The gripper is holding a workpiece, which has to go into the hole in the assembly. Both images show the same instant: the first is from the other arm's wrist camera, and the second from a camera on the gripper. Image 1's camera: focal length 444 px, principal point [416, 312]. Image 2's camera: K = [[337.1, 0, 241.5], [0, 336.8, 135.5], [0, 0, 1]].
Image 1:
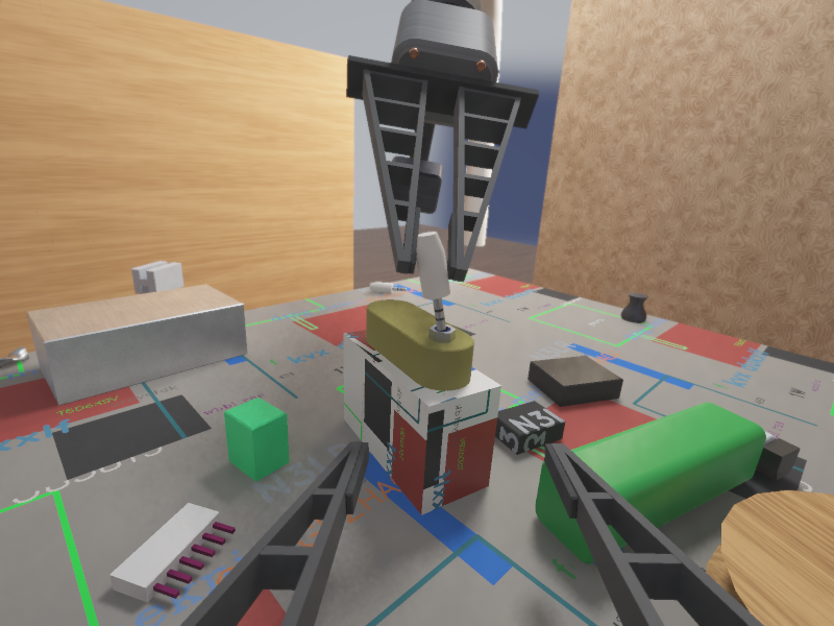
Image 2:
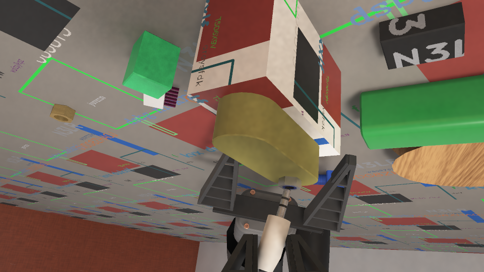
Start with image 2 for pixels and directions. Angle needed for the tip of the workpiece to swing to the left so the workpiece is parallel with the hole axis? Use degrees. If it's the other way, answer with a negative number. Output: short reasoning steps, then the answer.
Tip at [287, 189]
30 mm back along its center line: [268, 254]
If it were straight, that would be at [283, 258]
The difference has a component of 14.7 px to the left
At about 2.37 px/mm, that's 14.7 / 2.37 = 6.2 mm
Its tail end leans asin(6.2 / 30) = 12° that way, so its tip points to the right
Answer: 12
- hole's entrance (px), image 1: [442, 328]
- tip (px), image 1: [441, 329]
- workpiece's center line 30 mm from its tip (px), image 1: [430, 252]
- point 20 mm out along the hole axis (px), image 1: [446, 278]
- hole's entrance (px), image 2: [289, 187]
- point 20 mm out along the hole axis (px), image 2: [286, 232]
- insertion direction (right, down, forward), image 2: [0.12, -0.92, 0.37]
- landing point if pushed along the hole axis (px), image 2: [288, 188]
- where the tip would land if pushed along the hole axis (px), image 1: [441, 330]
